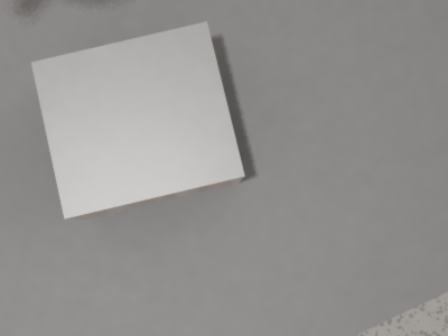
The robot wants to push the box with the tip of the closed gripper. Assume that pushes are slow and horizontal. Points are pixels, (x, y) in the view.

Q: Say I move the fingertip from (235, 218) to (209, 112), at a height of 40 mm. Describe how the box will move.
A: It slides, and turns counterclockwise by about 30° (seen from above).
